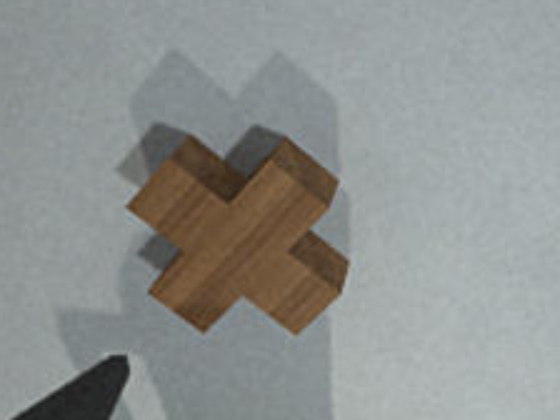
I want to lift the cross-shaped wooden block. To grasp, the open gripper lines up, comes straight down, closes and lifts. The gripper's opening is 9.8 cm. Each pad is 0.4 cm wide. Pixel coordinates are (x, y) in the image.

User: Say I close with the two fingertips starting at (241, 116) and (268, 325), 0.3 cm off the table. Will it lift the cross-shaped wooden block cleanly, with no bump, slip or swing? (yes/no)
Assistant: yes
